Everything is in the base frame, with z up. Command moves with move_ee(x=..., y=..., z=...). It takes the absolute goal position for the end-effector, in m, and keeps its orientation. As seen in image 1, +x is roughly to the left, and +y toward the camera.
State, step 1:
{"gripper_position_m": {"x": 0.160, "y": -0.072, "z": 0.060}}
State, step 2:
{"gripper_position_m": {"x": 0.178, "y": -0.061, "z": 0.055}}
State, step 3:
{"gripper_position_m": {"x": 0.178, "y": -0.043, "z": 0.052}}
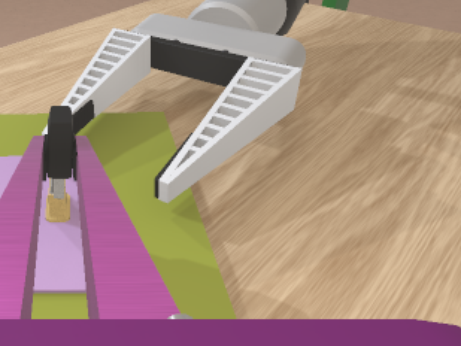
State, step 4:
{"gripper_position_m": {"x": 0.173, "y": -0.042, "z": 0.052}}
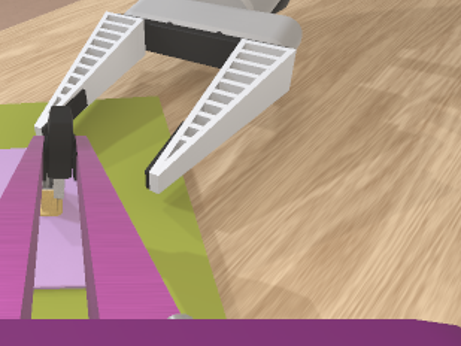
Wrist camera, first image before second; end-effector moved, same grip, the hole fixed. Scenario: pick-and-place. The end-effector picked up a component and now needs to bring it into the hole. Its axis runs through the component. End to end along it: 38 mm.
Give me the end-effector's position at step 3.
{"x": 0.178, "y": -0.043, "z": 0.052}
